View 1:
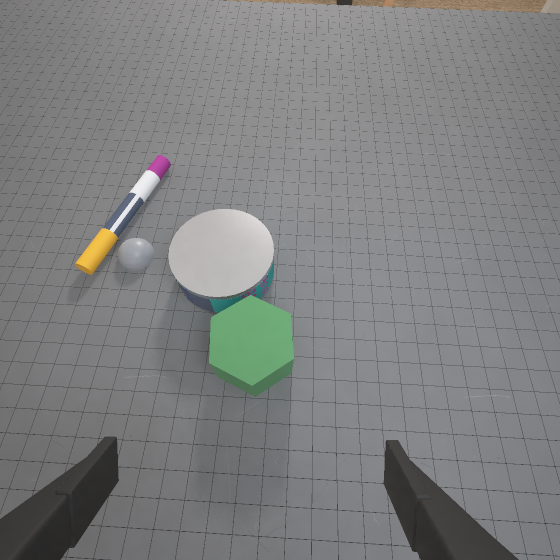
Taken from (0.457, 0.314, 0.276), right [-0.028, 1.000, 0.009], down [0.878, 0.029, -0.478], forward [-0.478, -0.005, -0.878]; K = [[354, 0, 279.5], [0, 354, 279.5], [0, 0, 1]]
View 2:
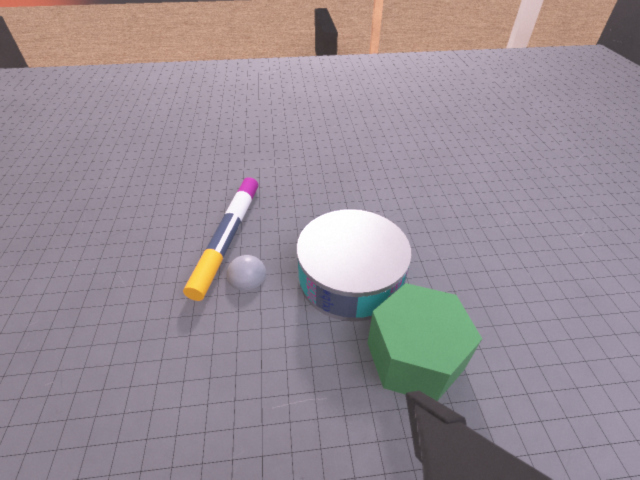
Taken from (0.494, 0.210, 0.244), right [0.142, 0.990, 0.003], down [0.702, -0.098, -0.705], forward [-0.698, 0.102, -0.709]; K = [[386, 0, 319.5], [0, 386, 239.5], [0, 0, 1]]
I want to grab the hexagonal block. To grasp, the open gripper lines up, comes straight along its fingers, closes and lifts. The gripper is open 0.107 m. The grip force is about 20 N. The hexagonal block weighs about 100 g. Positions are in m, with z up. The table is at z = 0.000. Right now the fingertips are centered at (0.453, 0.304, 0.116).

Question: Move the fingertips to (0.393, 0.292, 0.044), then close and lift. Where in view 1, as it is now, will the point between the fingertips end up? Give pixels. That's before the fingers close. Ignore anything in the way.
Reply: (247, 361)

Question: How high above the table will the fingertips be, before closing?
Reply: 0.044 m

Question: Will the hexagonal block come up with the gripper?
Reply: No

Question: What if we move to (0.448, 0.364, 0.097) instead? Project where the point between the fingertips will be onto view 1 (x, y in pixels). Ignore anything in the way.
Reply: (386, 454)

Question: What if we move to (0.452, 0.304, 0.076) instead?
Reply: (256, 460)
